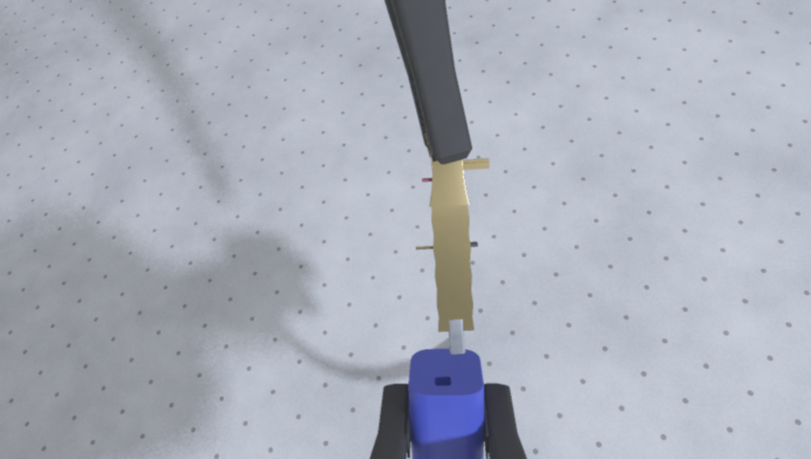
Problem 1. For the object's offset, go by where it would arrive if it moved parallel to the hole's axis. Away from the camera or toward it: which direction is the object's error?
Toward the camera.
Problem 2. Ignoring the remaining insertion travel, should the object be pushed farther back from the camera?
Yes.
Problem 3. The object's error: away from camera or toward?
Toward the camera.
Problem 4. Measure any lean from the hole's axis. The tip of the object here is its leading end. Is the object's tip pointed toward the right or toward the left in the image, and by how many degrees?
Toward the right, 1.9°
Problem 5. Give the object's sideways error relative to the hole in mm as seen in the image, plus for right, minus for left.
+3.7 mm
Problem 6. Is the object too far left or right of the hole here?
right
